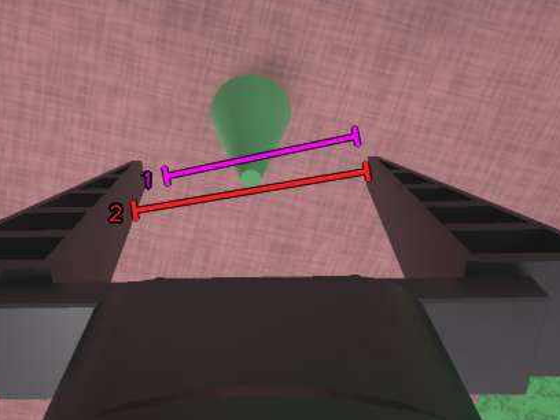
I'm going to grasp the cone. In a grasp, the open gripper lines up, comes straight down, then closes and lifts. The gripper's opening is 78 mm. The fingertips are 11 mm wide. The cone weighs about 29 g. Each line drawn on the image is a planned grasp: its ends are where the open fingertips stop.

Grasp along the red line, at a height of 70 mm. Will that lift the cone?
No.
